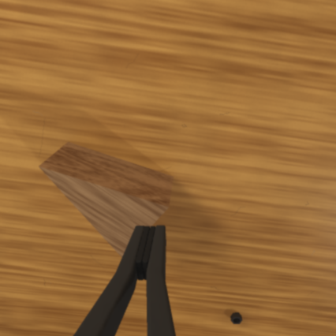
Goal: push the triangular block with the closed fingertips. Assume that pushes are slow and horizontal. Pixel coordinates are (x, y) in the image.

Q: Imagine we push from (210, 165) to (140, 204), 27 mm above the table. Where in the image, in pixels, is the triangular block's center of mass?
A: (119, 195)

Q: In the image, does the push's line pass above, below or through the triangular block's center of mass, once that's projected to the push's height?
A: Below it

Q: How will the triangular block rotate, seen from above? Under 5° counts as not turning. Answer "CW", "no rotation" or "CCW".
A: CW
